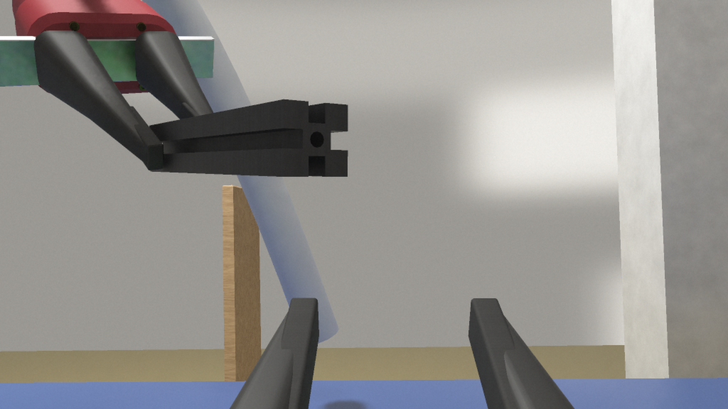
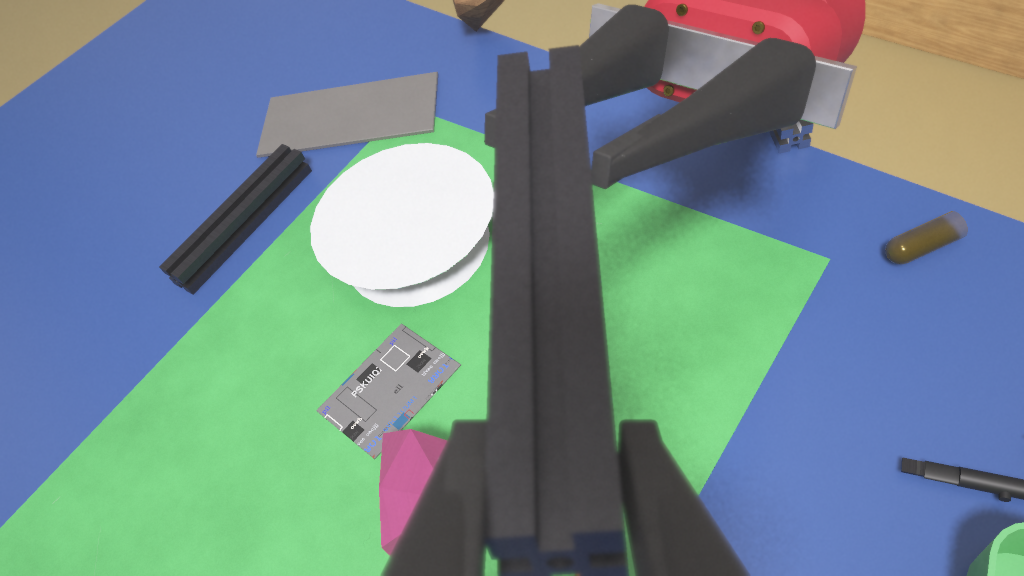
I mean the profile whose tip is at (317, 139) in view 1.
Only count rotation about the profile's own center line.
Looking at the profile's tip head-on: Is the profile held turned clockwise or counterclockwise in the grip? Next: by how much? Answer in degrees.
8° clockwise
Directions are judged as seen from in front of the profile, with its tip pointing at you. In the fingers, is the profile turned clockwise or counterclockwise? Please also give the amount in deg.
8° clockwise
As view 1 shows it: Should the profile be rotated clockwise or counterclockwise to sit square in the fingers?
counterclockwise
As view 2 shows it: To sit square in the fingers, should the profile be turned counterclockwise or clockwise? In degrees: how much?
8° clockwise
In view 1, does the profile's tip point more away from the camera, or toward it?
toward
